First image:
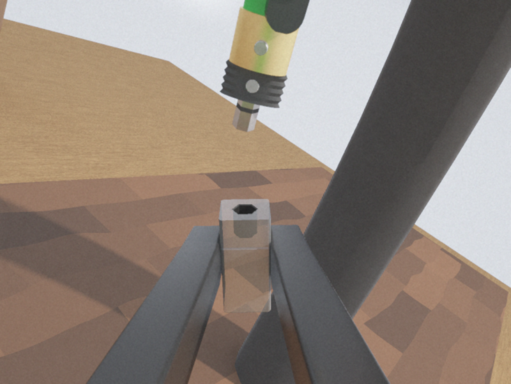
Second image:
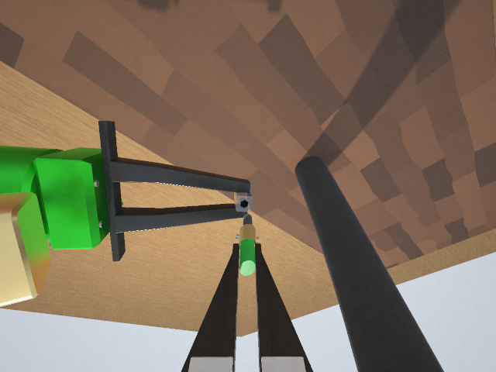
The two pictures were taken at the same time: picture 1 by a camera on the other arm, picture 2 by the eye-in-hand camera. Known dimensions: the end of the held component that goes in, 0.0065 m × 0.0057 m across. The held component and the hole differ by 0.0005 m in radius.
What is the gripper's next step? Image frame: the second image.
Tilt the held component's rear end 9.8° right and 12.0° to the near side, pivoting on its tip. Turn it 6.2° counterclockwise, as seen from its rear end. Then slide it straight in.
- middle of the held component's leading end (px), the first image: (242, 127)
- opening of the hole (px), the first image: (244, 209)
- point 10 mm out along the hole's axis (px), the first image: (244, 179)
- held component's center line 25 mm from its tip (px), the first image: (264, 39)
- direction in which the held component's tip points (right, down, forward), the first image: [-0.24, 0.85, 0.48]
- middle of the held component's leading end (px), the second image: (247, 216)
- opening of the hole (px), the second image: (244, 204)
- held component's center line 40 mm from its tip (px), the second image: (247, 256)
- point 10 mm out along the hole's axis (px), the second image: (245, 208)
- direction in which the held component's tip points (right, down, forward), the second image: [0.00, -0.52, 0.86]
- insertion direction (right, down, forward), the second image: [-0.12, -0.29, 0.95]
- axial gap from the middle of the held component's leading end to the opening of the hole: 26.5 mm
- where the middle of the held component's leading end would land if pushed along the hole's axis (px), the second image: (243, 204)
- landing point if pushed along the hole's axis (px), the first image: (244, 209)
